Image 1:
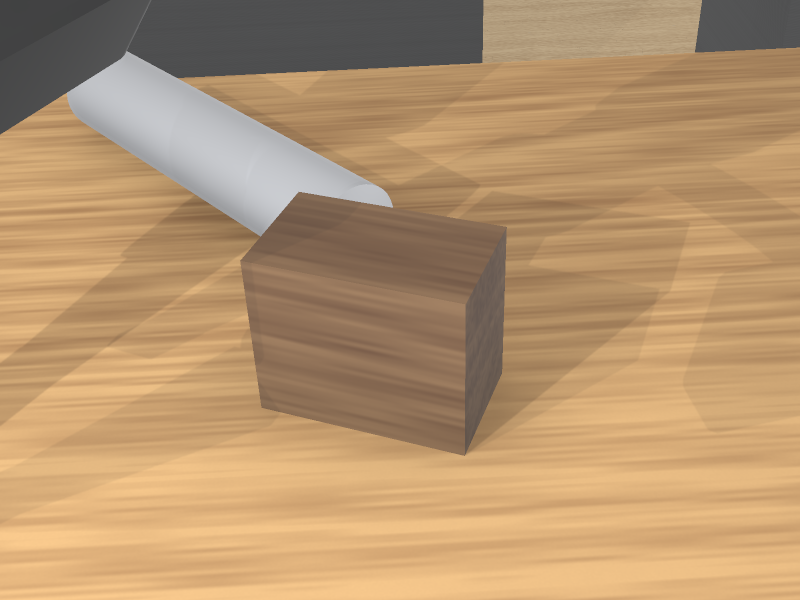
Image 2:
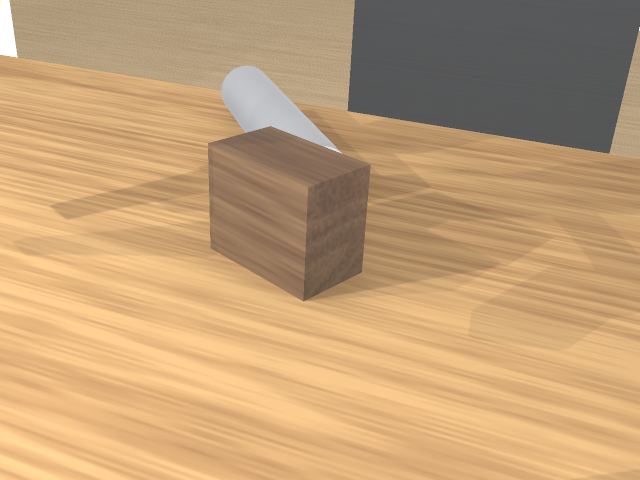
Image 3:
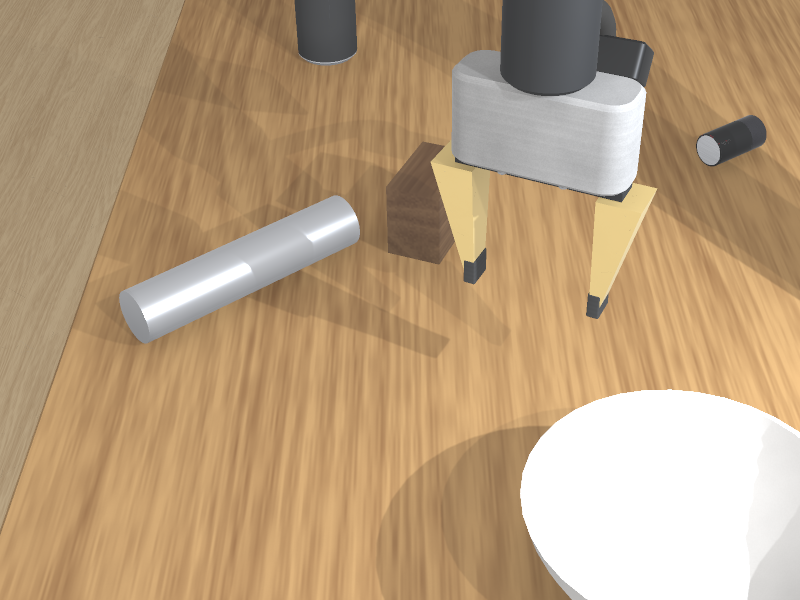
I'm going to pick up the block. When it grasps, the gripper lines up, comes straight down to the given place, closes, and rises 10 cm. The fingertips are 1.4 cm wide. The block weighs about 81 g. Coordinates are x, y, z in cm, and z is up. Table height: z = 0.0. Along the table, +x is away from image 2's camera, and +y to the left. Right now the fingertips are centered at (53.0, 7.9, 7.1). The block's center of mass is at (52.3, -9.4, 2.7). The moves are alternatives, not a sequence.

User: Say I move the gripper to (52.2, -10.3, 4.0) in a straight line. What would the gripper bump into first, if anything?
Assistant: The block

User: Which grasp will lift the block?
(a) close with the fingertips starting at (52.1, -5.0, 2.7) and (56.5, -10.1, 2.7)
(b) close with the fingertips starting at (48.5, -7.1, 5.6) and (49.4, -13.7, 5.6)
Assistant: (a)

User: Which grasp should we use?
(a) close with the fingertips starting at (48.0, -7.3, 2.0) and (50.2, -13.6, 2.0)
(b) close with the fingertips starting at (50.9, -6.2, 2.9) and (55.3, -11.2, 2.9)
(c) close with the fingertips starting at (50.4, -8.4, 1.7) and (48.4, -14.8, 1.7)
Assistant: (b)

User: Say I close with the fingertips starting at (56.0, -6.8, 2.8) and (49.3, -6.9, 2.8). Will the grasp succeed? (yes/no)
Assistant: no

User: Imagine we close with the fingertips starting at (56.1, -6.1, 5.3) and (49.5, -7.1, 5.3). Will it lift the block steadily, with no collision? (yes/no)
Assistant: no

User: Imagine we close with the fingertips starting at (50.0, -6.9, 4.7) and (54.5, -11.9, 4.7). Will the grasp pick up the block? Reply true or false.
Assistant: true

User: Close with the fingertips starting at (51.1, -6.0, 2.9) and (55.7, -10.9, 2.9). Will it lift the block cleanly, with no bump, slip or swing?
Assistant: Yes

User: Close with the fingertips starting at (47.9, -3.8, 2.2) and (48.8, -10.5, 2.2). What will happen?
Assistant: A finger hits the block on the way in.

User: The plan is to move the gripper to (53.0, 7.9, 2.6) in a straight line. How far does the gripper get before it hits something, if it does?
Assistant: All the way

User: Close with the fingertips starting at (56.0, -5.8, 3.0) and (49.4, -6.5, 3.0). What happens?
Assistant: It slips out as the fingers close.
